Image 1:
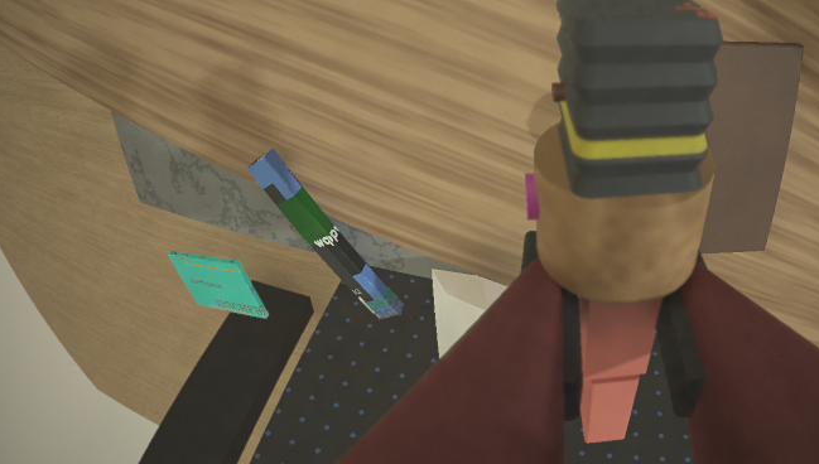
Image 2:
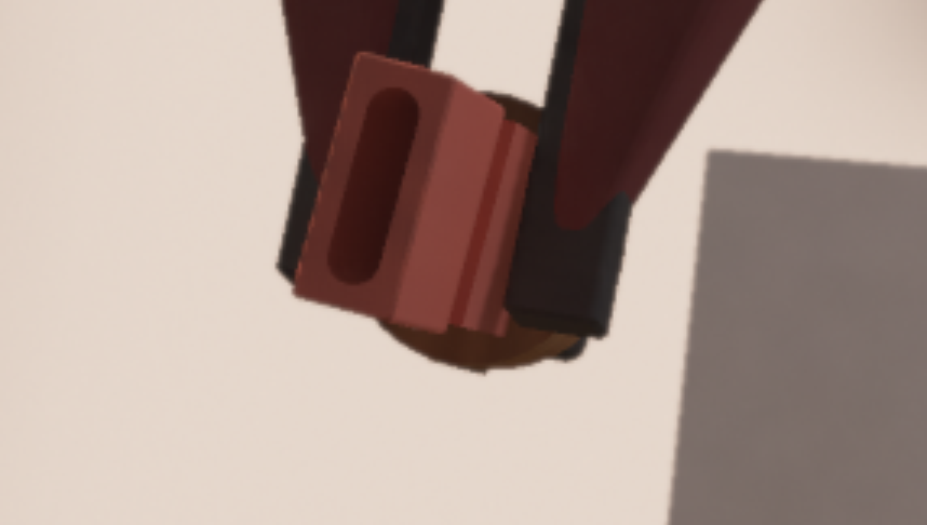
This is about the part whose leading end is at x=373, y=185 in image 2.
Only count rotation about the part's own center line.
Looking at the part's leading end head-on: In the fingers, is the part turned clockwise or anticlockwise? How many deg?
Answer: clockwise, 5 degrees
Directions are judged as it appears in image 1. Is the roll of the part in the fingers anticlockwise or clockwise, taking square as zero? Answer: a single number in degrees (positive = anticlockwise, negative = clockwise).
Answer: +5
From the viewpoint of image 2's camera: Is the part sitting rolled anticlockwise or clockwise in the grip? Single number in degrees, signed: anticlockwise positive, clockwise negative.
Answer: -5
